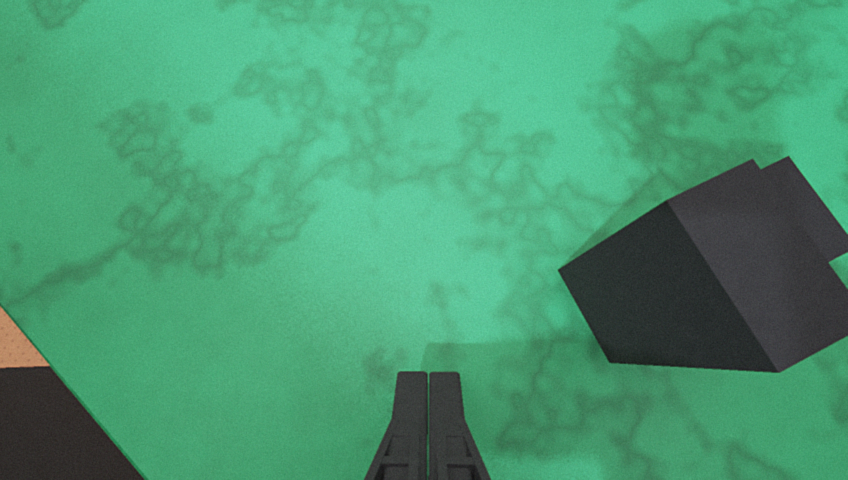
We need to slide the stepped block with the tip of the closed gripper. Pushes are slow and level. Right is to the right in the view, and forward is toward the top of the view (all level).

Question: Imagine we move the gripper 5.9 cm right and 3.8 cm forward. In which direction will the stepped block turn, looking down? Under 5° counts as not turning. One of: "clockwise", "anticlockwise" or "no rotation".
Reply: clockwise
